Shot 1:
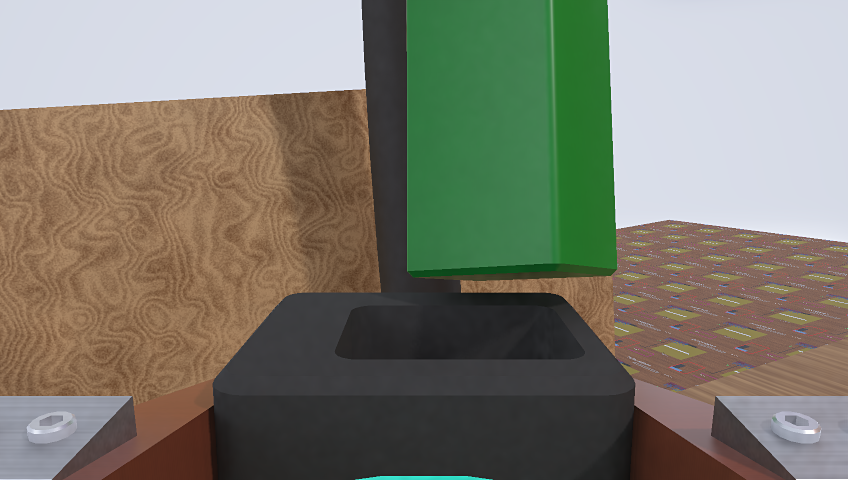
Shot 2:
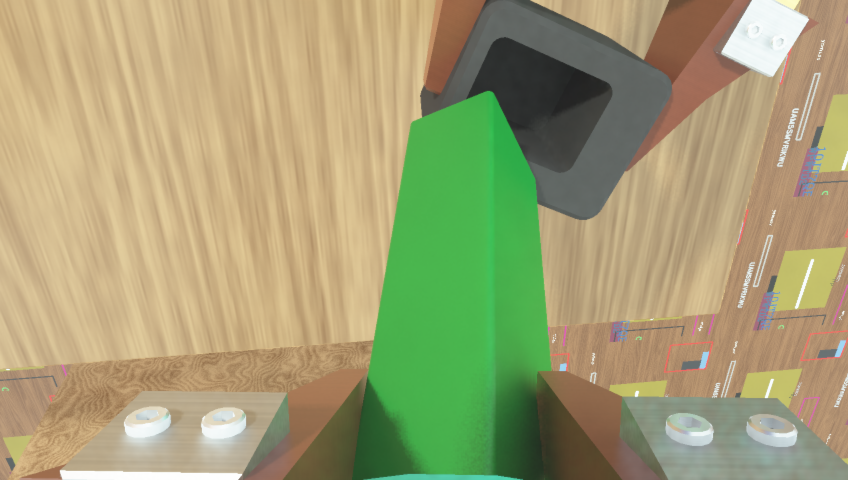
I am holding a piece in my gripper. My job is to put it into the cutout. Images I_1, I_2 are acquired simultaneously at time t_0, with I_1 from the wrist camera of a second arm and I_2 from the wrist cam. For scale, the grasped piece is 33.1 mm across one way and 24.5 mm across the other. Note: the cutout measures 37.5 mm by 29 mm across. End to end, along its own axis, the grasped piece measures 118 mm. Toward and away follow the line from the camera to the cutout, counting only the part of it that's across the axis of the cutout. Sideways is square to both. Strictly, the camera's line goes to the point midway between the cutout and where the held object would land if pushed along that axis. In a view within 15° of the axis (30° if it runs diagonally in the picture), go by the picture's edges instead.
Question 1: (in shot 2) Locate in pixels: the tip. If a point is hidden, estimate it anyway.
[474, 151]

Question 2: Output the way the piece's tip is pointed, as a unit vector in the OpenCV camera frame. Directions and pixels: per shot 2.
[0.08, -0.67, 0.73]

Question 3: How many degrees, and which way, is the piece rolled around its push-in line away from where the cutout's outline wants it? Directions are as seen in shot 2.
40° clockwise.

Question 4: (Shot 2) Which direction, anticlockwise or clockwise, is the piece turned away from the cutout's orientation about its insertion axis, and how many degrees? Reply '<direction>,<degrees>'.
clockwise,40

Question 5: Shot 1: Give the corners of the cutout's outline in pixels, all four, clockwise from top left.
[353, 305], [551, 305], [591, 359], [331, 359]

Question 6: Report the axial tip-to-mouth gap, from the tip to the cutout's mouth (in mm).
5.1 mm

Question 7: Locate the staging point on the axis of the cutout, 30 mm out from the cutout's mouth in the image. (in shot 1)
[457, 147]

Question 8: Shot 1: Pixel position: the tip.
[510, 276]

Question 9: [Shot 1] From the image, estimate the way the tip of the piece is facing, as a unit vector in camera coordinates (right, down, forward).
[0.00, 0.99, -0.11]

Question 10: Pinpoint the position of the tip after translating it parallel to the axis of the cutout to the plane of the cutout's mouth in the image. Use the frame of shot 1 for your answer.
[510, 302]

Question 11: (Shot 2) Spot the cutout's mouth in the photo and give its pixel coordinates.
[533, 108]

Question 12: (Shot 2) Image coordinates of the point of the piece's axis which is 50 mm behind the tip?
[470, 279]

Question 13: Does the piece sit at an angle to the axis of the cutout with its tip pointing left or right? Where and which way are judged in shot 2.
right

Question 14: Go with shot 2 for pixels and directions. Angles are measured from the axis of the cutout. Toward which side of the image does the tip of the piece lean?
Right

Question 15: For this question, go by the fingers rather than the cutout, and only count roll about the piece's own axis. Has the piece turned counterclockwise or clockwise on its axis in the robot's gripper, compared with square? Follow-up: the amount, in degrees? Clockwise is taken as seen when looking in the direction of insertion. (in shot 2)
counterclockwise, 25 degrees

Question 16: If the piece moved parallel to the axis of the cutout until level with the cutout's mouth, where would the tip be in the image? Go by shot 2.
[472, 145]

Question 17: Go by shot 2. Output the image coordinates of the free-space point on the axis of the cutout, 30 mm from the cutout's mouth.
[556, 144]

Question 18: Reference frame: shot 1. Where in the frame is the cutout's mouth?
[456, 328]

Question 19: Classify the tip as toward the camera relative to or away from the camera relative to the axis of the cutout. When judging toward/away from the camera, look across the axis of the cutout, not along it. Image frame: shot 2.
away

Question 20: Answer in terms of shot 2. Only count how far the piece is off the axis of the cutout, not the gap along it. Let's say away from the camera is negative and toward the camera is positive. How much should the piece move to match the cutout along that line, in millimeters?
+2.3 mm

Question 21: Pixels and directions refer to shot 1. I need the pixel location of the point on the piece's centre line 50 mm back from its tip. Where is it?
[506, 25]

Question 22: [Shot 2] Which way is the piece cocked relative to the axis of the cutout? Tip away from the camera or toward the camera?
toward

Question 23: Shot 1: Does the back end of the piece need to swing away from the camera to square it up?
No

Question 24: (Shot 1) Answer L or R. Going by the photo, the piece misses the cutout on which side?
R

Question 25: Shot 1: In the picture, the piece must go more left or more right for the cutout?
More left
